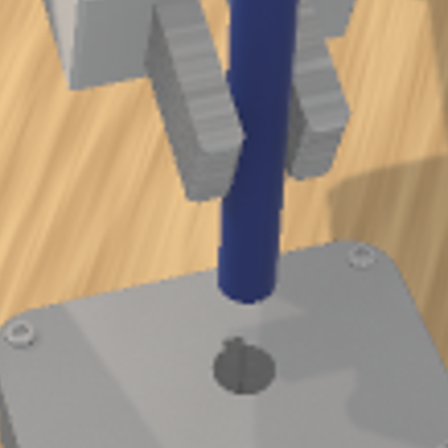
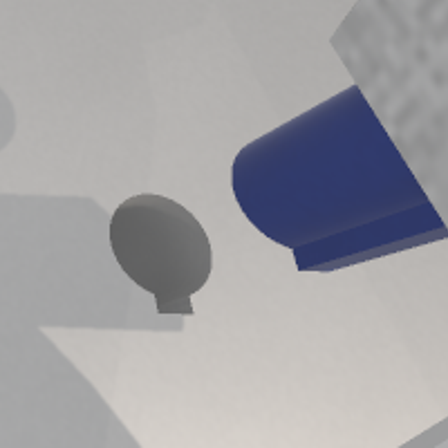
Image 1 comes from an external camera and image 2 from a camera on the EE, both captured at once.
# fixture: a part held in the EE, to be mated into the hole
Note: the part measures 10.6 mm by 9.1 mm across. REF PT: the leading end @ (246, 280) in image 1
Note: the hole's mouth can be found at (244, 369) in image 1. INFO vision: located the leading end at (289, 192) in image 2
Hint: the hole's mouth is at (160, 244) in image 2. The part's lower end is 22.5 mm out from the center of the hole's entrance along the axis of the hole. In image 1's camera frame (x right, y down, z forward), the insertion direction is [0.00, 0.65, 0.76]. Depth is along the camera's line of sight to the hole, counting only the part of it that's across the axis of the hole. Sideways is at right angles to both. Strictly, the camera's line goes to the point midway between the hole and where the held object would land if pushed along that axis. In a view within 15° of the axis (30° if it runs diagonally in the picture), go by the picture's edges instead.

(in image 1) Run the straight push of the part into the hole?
Yes. It's lined up and straight, so slide it straight in.
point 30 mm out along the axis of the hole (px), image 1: (251, 249)
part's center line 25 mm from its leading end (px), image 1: (253, 171)
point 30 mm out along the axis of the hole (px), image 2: (341, 163)
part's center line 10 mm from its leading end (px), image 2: (369, 158)
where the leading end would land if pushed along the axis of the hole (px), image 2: (164, 247)
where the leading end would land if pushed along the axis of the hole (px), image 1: (241, 368)
